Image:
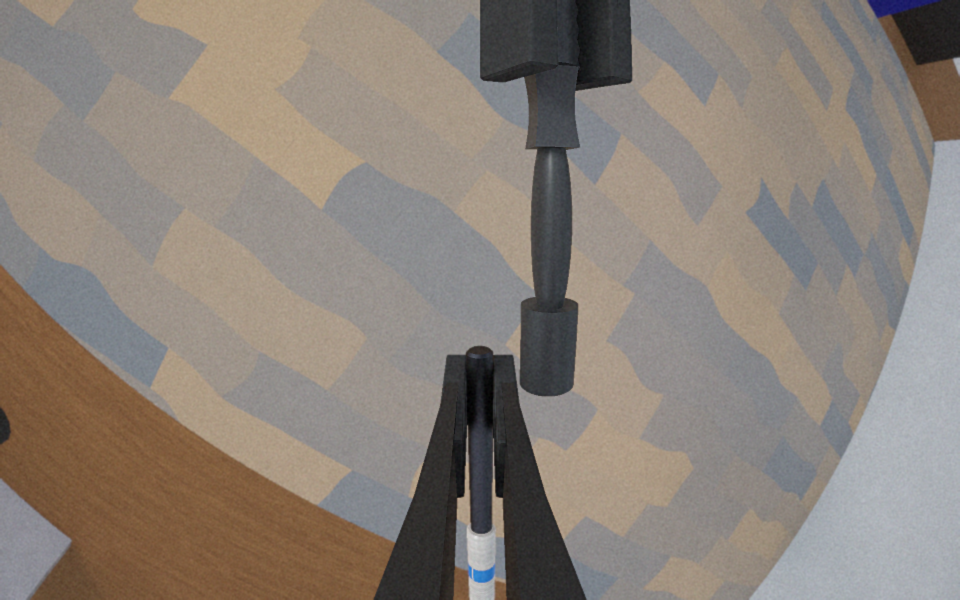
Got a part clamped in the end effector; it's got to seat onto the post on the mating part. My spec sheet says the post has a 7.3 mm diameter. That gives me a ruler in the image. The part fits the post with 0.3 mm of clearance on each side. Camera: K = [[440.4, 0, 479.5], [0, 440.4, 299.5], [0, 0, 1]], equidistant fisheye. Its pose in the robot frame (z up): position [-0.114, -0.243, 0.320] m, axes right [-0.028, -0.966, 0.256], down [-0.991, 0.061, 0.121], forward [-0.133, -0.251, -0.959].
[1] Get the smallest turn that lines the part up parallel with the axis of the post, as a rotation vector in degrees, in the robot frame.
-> [0, -1, 0]
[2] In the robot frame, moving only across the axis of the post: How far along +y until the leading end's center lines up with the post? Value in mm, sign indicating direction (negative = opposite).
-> 9.2
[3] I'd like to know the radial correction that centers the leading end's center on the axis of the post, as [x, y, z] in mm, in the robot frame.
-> [3.7, 9.2, -22.7]
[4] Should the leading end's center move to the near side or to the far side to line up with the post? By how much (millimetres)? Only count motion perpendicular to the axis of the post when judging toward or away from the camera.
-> far side, 18.8 mm
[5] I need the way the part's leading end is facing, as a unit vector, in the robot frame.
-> [-0.99, -0.03, -0.15]
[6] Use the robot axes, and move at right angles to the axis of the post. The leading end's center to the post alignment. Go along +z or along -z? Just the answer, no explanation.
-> -z
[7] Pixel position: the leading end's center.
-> [546, 384]
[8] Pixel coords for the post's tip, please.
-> [479, 350]
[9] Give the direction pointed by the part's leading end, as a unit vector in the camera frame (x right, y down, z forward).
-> [0.02, 0.96, 0.28]
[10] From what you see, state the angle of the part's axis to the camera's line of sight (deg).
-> 63 degrees
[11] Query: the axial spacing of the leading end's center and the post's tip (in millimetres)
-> 0.3 mm
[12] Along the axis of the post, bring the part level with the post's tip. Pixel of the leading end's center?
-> [546, 385]
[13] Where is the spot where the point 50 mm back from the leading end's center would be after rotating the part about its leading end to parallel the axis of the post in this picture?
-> [554, 148]
